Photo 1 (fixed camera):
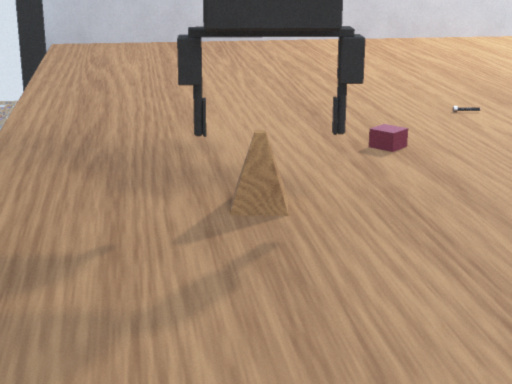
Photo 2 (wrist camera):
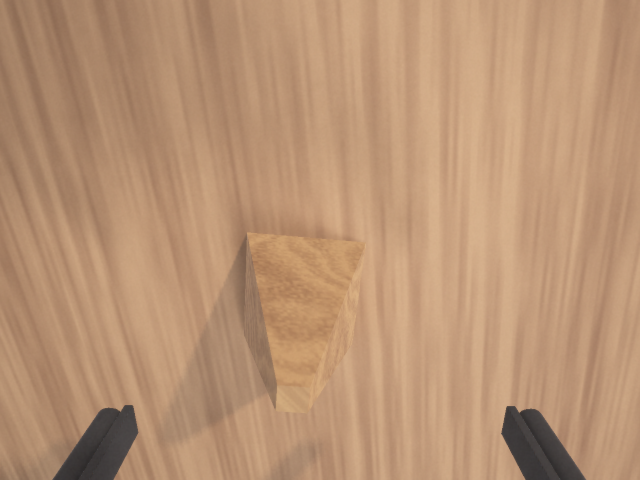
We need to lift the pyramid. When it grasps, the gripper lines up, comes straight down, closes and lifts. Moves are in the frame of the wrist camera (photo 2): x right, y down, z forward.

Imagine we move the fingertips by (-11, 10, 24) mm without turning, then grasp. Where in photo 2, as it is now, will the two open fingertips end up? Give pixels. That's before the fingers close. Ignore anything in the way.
(137, 417) and (438, 418)

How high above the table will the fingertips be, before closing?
43 mm

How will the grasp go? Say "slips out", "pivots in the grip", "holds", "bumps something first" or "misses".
misses

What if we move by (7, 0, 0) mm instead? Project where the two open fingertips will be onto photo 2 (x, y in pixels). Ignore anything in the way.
(164, 418) and (530, 419)

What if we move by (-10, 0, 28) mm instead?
(144, 382) and (437, 383)

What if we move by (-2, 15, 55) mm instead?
(192, 395) and (437, 396)

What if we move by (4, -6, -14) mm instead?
(127, 418) and (545, 419)
